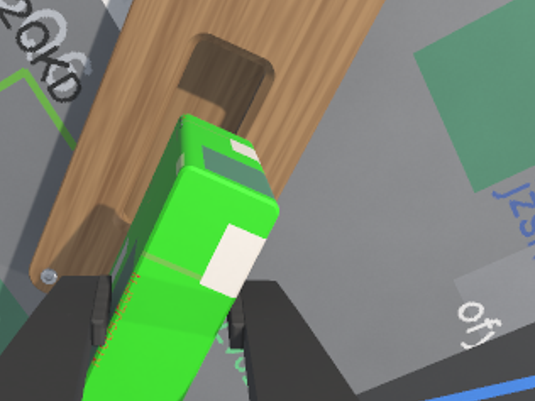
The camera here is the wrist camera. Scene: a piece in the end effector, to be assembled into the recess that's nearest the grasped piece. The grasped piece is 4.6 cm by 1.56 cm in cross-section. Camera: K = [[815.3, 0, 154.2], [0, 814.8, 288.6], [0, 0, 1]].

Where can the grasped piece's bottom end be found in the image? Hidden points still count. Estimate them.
[170, 231]

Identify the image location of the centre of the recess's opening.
[189, 150]

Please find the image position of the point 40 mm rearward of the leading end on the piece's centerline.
[168, 309]

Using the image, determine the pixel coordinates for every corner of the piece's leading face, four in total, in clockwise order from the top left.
[183, 114], [252, 144], [158, 337], [94, 311]

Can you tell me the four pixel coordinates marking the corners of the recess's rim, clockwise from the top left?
[198, 39], [269, 70], [181, 249], [118, 222]

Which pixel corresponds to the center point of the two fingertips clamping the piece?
[168, 287]

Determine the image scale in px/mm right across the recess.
4.4

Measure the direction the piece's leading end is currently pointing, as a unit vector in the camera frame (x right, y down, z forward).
[0.03, -0.37, 0.93]

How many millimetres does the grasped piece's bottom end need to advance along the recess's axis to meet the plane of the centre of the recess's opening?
29.2 mm

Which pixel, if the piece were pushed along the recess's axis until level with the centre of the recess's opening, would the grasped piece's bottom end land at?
[177, 179]

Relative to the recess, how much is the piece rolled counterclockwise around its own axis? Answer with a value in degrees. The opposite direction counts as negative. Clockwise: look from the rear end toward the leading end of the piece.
-1

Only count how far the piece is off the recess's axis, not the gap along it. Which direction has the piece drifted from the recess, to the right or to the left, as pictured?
It has drifted to the left.

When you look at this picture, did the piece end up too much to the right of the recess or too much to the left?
left

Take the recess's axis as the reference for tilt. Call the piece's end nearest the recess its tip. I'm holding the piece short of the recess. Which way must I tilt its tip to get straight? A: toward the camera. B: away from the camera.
A

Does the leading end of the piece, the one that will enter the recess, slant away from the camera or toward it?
away

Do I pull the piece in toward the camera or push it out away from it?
Pull it in toward the camera, 7.2 mm.

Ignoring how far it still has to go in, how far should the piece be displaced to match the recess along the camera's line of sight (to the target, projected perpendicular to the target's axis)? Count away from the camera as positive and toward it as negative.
-7.2 mm

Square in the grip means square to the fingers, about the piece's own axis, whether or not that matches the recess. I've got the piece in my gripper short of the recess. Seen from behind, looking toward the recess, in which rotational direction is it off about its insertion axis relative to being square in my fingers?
Clockwise

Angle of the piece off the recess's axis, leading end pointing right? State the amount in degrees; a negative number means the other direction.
-2

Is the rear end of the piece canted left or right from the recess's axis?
Right

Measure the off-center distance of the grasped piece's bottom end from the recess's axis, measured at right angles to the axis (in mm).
7.5 mm
